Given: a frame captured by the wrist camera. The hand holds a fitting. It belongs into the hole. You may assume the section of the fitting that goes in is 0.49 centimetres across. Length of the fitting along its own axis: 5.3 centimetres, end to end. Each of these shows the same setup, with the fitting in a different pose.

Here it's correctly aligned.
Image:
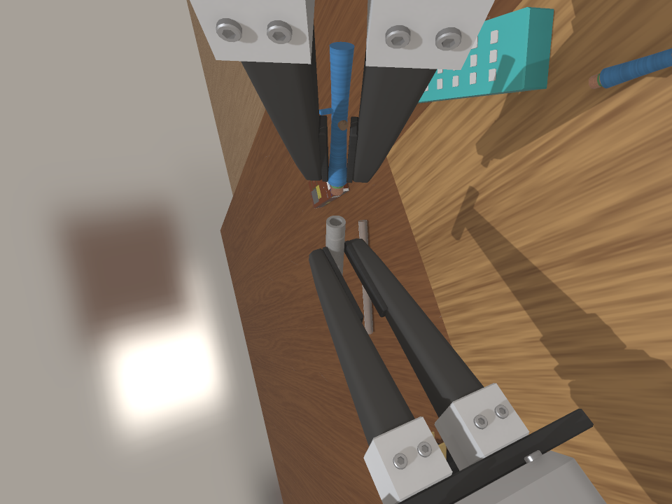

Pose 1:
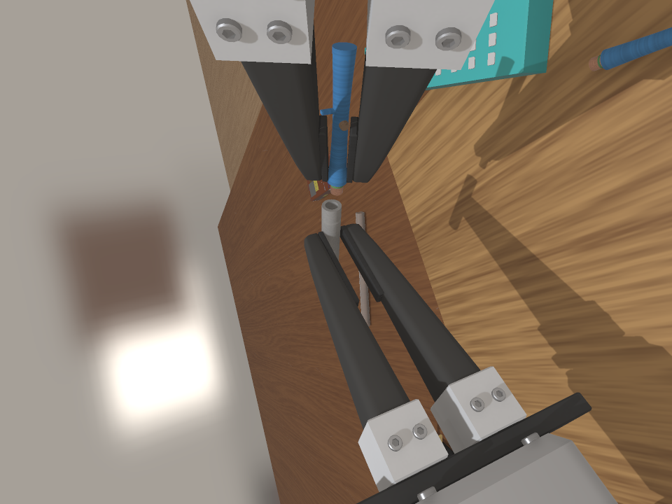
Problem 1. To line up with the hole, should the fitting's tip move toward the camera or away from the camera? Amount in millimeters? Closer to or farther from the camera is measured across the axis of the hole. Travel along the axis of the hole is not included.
Away, 2.6 mm
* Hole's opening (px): (331, 205)

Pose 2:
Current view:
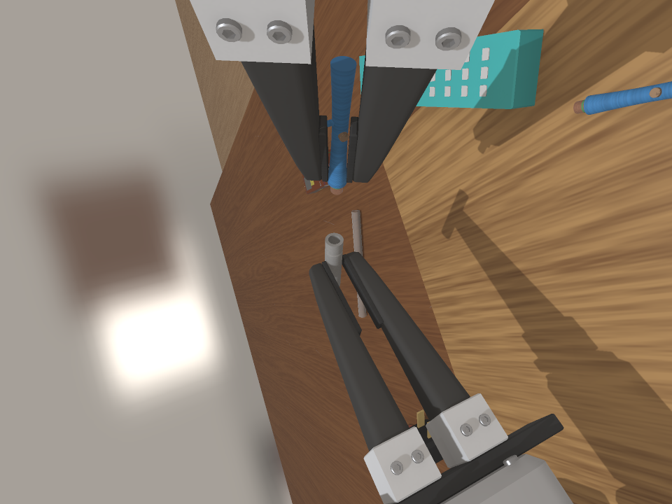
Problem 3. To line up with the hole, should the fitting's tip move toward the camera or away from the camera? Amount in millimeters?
Toward, 1.7 mm
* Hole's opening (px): (334, 239)

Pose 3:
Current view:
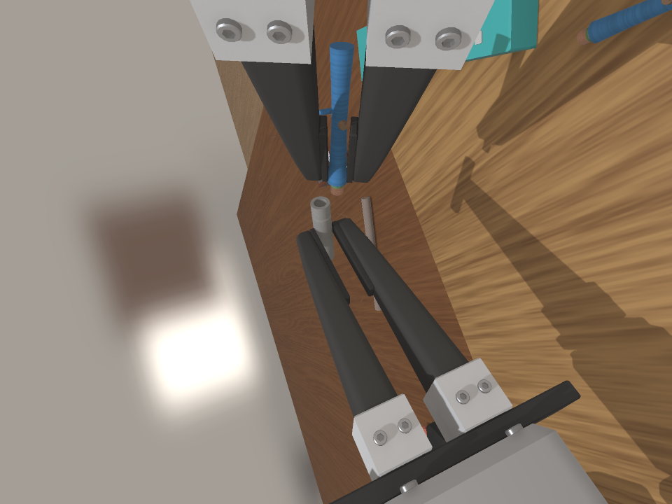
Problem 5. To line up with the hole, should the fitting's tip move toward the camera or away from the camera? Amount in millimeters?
Away, 4.4 mm
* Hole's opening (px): (320, 202)
